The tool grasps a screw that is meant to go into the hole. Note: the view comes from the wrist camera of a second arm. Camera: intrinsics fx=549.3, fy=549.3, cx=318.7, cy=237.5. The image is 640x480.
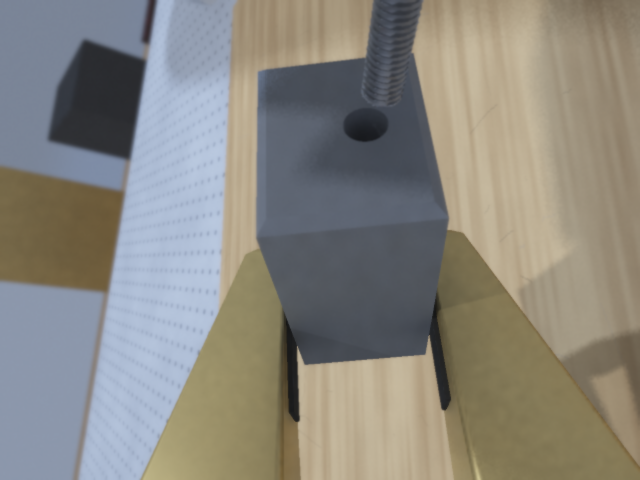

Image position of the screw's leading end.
(381, 93)
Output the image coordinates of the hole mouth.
(365, 124)
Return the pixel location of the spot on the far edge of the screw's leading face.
(380, 79)
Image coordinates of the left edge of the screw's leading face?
(361, 92)
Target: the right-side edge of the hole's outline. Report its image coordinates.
(388, 123)
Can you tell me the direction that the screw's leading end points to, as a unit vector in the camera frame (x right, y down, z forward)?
[-0.03, 0.51, 0.86]
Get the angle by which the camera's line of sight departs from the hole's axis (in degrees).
43°
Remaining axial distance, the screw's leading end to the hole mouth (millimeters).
2.5 mm
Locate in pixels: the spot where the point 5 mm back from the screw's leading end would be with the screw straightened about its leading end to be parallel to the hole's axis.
(380, 51)
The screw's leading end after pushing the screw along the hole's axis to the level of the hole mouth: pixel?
(381, 113)
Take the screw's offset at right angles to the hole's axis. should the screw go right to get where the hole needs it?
no
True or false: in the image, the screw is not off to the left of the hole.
True
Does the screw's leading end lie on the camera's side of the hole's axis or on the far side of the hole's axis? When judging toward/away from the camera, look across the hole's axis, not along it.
Far side
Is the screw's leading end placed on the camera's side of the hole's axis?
No
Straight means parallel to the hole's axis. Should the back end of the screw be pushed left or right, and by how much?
Left, 8°
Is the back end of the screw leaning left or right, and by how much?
Right, 8°
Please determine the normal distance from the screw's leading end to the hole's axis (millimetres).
2.1 mm
